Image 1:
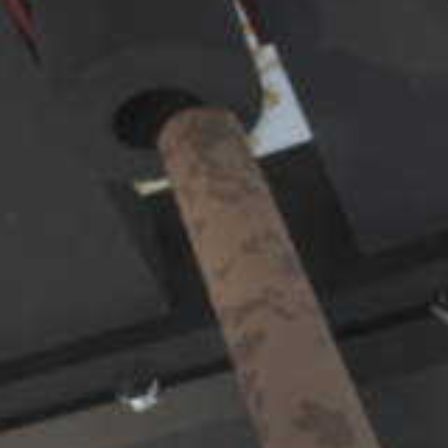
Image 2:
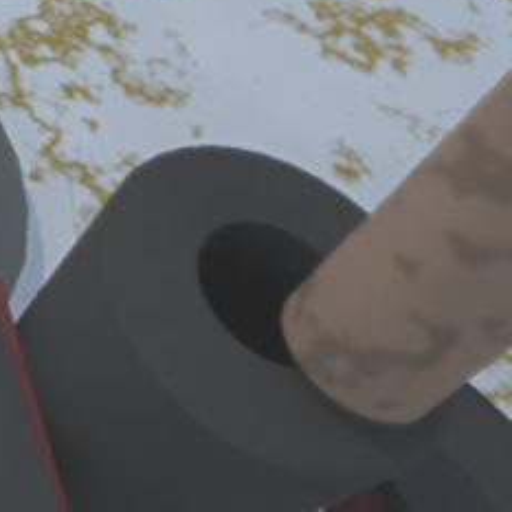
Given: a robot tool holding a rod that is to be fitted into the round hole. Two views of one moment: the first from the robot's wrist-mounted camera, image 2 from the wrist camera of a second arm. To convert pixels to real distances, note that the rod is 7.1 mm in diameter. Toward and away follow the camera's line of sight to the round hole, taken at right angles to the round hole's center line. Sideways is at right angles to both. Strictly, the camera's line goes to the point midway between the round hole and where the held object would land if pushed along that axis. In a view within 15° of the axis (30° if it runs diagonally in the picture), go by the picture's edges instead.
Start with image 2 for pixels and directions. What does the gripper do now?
Tilt the rod's rear end 4° toward the bottom of the picture and 7° nearer to the camera, pivoting on its tip. Shift the rod 4.1 mm toward the top of the picture and 0.6 mm nearer to the camera. Then push it straight in.
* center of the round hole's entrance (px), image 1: (158, 119)
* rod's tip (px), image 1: (199, 137)
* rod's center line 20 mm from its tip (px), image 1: (266, 309)
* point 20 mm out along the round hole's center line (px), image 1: (208, 314)
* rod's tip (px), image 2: (355, 351)
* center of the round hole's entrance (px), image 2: (275, 292)
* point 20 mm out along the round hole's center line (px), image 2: (498, 105)
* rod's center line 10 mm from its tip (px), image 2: (469, 250)
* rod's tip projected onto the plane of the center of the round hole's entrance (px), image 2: (349, 355)
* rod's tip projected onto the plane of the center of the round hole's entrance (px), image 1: (198, 131)
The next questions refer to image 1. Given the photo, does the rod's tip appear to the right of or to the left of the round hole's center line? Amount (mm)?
right, 2.9 mm
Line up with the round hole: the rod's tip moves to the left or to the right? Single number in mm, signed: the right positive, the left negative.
-2.9
